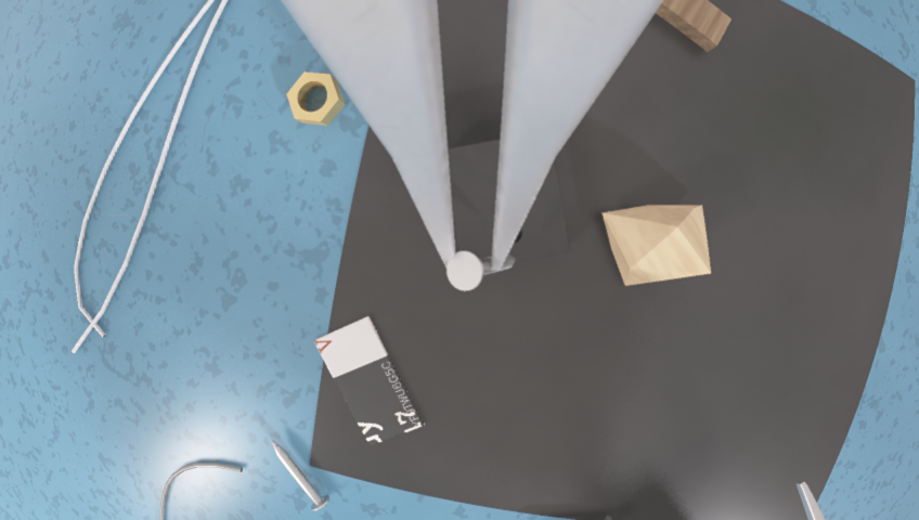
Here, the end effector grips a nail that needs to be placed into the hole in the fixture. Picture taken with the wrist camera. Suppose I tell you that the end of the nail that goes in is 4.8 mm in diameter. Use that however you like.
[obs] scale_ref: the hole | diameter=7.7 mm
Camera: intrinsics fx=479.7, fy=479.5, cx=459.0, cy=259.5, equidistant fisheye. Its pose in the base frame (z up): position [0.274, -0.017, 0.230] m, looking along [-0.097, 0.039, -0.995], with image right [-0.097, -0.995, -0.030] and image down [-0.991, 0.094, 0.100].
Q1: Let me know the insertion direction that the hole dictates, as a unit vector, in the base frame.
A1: [0.00, 0.00, -1.00]
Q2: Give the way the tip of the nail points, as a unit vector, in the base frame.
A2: [-0.05, -0.43, -0.90]
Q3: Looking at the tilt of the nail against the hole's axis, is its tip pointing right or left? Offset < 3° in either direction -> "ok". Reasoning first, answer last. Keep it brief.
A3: Tip at (514, 259)
30 mm back along its center line: (476, 268)
If it were straight, that would be at (523, 270)
The difference has a component of 46.2 px left
At about 3.55 px/mm, that's 46.2 / 3.55 = 13.0 mm
Its rear end leans asin(13.0 / 30) = 26° that way, so its tip points right
=> Right
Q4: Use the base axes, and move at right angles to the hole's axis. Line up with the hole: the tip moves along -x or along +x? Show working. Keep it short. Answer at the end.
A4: Move right ≈ -0.2 mm, along [-0.10, -1.00, 0.00]
Move down in the image ≈ -8.4 mm, along [-1.00, 0.10, 0.00]
x: -0.2 × -0.1 + -8.4 × -1.0 = 8.4 mm
=> +x
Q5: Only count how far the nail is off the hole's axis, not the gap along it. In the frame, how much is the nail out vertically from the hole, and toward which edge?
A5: 8.4 mm, toward the bottom edge
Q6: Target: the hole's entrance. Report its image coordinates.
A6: (511, 233)
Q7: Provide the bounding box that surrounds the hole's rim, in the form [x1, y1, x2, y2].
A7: [501, 222, 522, 243]
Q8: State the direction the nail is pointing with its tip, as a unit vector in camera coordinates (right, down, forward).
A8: [0.46, -0.08, 0.88]
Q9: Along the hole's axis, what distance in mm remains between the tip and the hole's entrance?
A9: Hard to tell when looking along the axis: about 0 to 15 mm. A side view would settle it.
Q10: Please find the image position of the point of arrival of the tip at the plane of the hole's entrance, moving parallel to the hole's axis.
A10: (512, 256)
